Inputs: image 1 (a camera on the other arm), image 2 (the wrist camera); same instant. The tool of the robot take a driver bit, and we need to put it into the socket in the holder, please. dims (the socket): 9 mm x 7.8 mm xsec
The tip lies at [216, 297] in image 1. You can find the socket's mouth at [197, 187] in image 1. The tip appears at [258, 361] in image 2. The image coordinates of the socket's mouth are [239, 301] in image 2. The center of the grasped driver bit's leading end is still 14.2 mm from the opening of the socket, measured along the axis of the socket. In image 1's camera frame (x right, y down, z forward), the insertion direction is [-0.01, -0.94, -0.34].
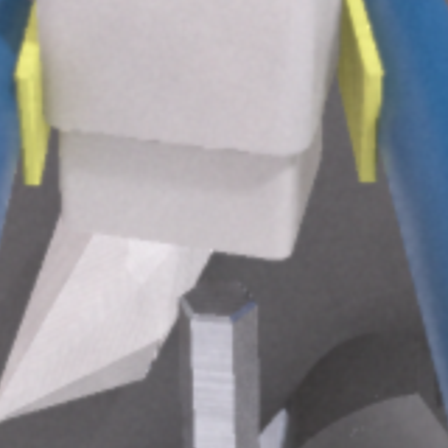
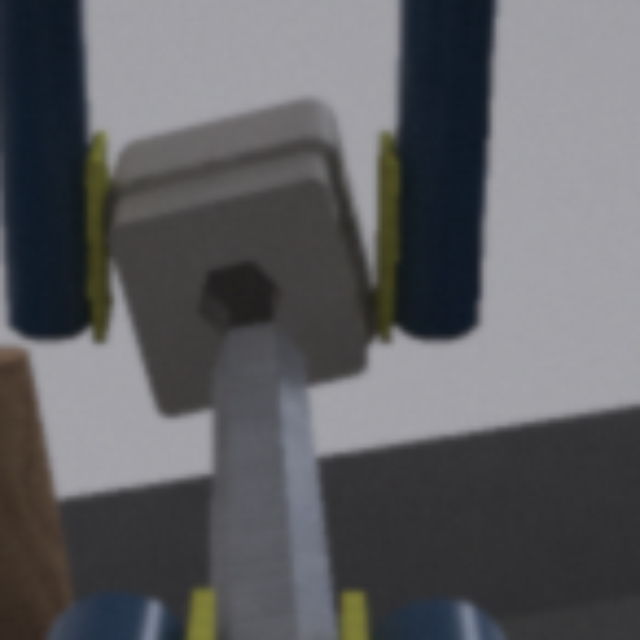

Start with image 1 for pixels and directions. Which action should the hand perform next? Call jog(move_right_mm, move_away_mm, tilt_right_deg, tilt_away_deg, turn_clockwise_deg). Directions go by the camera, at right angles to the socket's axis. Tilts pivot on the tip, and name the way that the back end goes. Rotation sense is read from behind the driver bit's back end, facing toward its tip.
jog(-2.1, -1.5, -2, 1, -4)
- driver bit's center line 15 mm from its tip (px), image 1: [220, 415]
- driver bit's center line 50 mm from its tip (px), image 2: [269, 573]
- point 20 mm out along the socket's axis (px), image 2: [234, 367]
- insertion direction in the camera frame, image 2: [0.02, -0.41, 0.91]
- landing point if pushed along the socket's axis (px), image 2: [260, 315]
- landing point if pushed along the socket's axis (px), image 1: [217, 179]
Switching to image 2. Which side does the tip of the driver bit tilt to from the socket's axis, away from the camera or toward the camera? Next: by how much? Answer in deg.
away, 2 deg
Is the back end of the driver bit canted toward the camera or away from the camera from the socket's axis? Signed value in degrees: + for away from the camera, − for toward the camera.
-2
